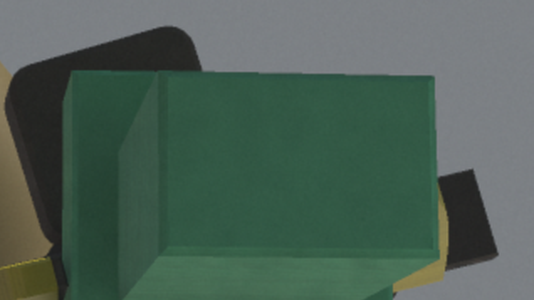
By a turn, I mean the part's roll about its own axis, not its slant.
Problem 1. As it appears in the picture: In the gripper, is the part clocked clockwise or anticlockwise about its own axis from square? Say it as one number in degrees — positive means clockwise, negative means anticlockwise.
14
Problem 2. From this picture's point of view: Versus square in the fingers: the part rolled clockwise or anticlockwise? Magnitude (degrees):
14 degrees clockwise
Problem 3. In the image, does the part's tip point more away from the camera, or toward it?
toward
